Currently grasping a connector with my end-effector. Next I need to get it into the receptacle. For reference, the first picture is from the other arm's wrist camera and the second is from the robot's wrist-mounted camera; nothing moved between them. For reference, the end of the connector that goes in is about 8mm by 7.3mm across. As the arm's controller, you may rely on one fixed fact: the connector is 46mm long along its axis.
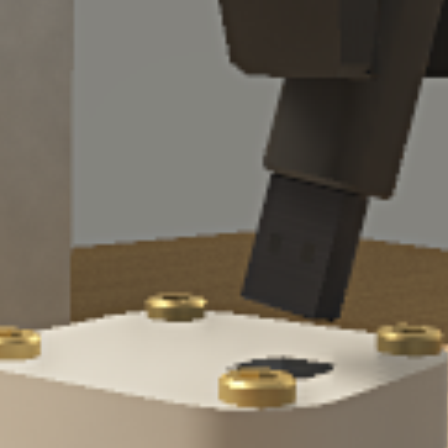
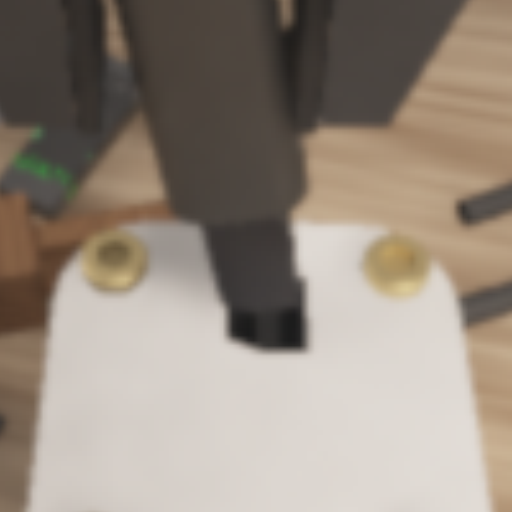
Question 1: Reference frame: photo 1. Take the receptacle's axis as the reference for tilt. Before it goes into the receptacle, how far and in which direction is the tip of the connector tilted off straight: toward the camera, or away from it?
4° toward the camera
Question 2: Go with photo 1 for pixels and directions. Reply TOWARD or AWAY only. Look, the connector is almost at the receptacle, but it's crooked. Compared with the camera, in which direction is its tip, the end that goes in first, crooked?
TOWARD
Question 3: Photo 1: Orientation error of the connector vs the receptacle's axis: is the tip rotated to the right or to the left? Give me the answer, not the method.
left
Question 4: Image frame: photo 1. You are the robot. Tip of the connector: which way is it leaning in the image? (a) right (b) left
b
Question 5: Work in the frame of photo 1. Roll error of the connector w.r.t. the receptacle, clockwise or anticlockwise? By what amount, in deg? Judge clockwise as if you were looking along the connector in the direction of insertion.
1 degree anticlockwise
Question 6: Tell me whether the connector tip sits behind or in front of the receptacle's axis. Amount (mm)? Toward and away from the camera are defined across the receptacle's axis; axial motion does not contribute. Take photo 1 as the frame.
0.7 mm behind
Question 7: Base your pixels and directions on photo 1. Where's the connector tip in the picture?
[295, 310]
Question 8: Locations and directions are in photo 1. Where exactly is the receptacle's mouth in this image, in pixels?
[287, 366]
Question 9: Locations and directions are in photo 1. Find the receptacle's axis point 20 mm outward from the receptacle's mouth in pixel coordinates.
[291, 152]
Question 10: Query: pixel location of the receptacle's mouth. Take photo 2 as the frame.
[267, 313]
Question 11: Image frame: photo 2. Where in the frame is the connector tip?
[259, 279]
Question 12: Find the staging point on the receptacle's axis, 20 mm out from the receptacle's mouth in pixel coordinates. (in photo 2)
[277, 178]
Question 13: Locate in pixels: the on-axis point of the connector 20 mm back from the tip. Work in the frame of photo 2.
[223, 111]
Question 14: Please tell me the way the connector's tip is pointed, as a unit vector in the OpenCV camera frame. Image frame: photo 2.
[0.18, 0.80, 0.58]
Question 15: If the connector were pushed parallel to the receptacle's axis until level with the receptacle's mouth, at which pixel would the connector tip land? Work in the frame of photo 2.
[257, 311]
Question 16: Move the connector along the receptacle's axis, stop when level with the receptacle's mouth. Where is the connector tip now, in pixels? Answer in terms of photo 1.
[294, 365]
